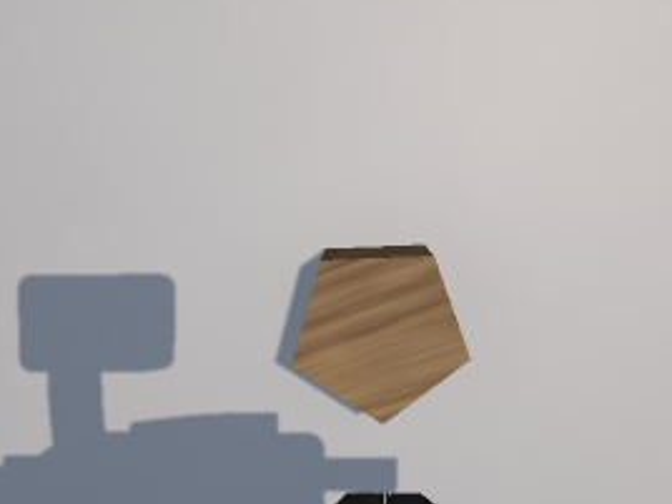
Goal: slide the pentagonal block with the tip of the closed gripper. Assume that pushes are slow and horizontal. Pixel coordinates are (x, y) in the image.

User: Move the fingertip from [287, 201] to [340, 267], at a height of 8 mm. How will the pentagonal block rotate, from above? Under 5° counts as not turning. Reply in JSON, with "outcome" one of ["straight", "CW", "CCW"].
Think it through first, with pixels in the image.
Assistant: In the image, it goes mostly down.
The center of mass is at [378, 323]. Projected to the push's height, it's at [377, 318].
The push's line passes through the center of mass.
Pushing down, through the center of mass, slides it with almost no turn.
Answer: {"outcome": "straight"}
